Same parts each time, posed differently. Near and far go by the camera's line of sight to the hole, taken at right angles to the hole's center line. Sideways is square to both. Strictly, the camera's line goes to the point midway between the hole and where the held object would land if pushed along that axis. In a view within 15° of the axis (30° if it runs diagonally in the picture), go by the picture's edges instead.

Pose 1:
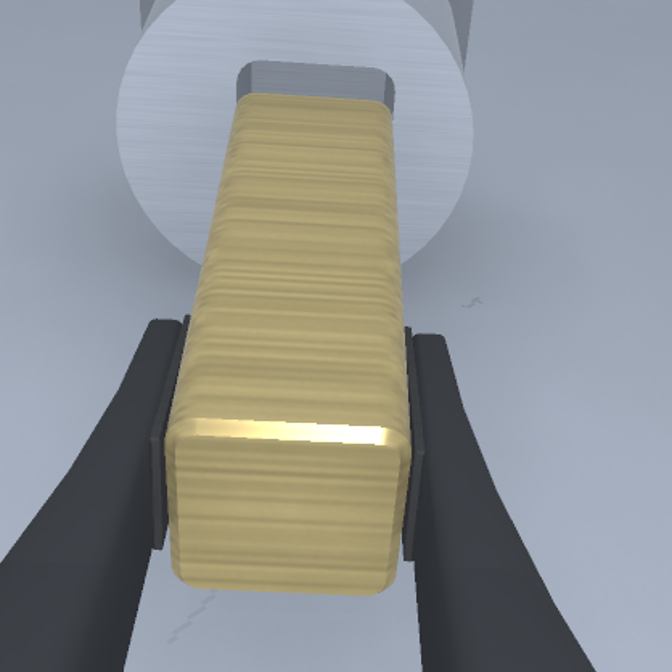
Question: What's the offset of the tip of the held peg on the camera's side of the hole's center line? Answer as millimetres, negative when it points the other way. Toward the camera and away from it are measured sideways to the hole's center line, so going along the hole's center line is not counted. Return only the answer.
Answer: 0.0
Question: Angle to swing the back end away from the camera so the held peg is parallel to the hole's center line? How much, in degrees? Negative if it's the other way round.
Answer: 0.0

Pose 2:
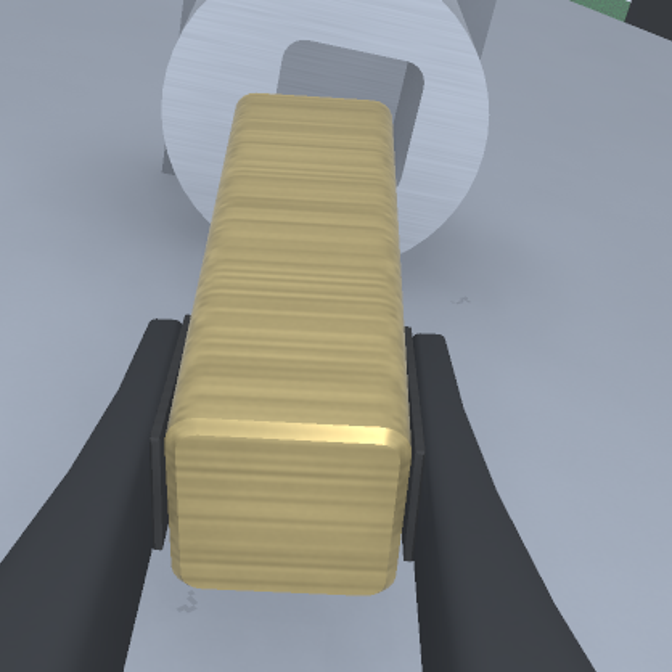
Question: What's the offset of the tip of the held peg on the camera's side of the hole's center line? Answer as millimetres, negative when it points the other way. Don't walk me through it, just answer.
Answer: 1.7
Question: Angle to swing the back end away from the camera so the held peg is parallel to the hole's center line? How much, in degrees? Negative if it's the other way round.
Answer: -5.9

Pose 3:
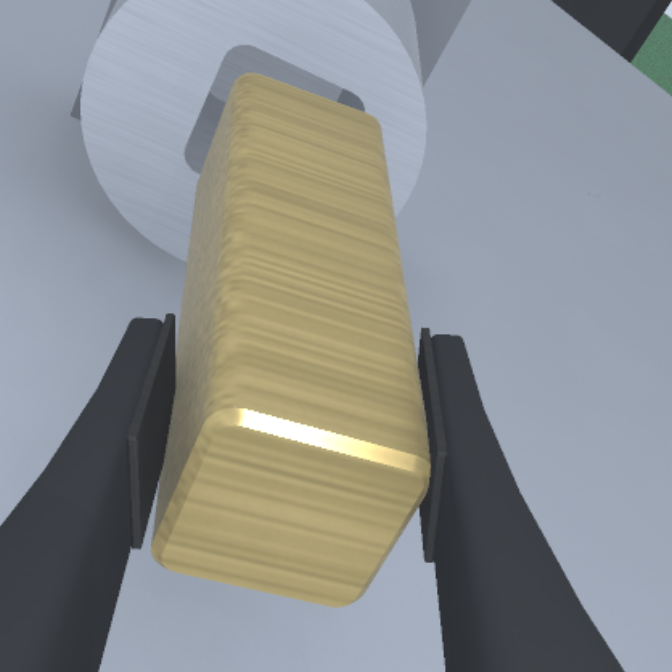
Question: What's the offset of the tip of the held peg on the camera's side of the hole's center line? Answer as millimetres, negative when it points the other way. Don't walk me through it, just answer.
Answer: 4.3
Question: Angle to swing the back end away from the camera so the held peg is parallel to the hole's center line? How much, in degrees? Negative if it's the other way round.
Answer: -0.8

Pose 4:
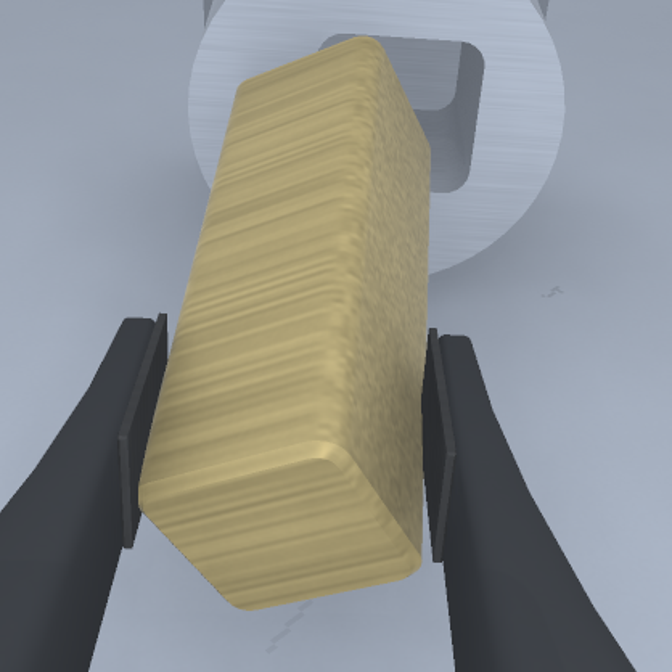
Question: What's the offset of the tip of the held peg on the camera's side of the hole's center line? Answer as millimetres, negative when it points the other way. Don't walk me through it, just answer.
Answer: 1.2
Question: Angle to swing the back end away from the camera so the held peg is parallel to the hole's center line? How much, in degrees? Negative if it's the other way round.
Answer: -8.2

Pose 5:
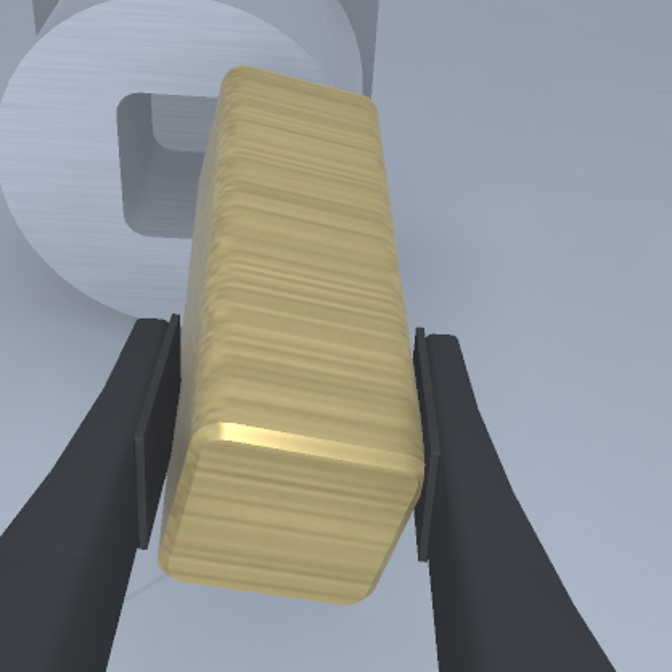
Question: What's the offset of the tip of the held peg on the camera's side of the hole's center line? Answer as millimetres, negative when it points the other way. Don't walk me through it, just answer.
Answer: 8.9
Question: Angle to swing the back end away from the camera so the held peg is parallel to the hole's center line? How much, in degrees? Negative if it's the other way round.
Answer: -2.6

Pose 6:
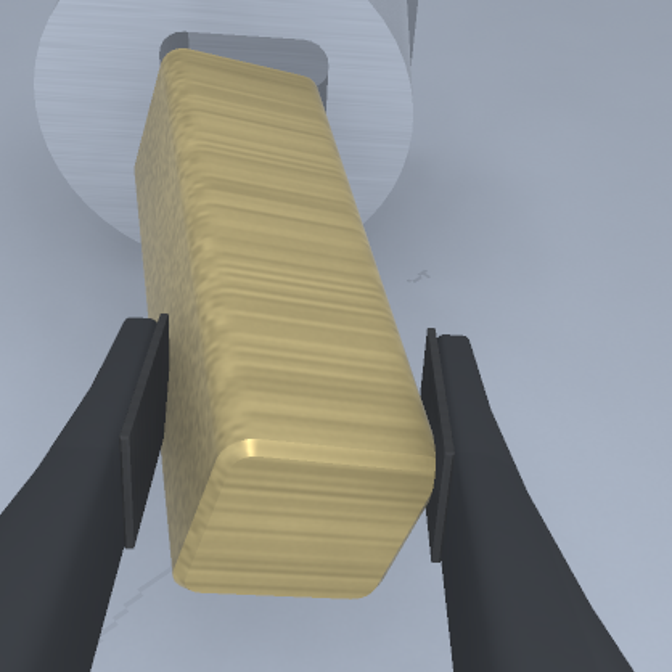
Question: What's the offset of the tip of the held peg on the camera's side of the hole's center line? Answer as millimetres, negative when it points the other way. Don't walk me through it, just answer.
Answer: -0.8

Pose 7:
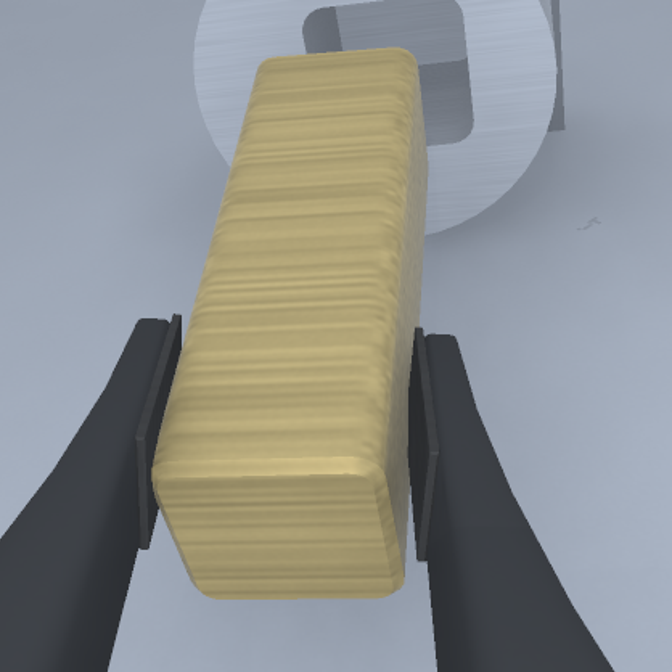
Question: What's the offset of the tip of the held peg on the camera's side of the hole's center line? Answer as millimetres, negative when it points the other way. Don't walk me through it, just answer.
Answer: -2.0
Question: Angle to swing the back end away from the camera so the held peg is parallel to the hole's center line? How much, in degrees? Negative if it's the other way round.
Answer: -5.5

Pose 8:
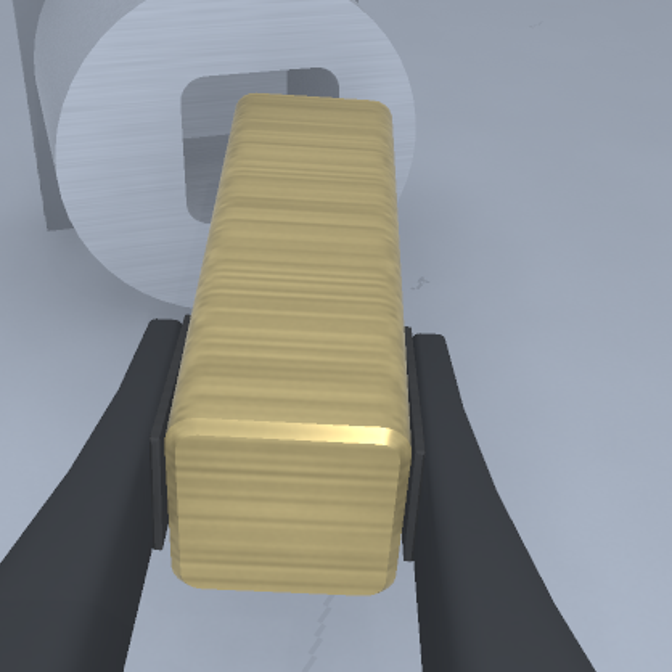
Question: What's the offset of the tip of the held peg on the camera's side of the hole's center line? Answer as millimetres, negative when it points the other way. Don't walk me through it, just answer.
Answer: -3.3
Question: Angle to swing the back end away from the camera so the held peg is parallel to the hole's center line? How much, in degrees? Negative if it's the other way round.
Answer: 8.4
